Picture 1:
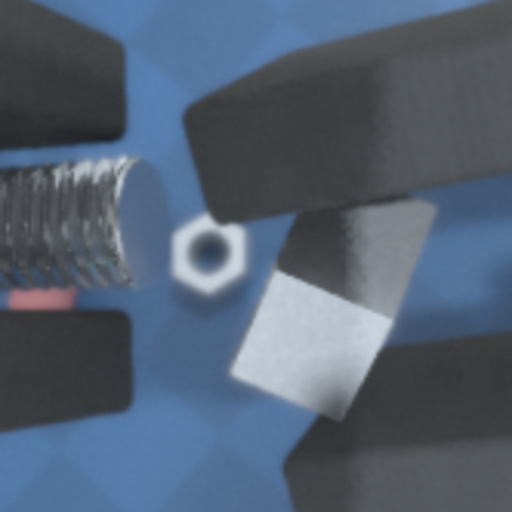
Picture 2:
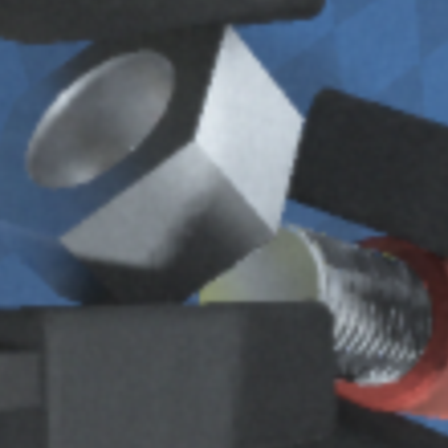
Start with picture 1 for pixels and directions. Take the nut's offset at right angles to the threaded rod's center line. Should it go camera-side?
Yes.
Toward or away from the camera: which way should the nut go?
Toward the camera
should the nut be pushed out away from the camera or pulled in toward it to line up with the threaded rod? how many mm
pulled in toward the camera, 1.6 mm
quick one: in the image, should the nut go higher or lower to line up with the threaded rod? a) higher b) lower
a
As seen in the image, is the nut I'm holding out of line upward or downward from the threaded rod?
downward
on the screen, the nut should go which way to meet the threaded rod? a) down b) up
b
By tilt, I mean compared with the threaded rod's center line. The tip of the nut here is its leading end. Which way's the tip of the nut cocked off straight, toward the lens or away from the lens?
Toward
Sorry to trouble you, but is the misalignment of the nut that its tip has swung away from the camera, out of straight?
No
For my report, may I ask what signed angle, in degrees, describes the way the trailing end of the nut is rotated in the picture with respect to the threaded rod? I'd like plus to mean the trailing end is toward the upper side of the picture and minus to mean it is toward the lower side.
-26°
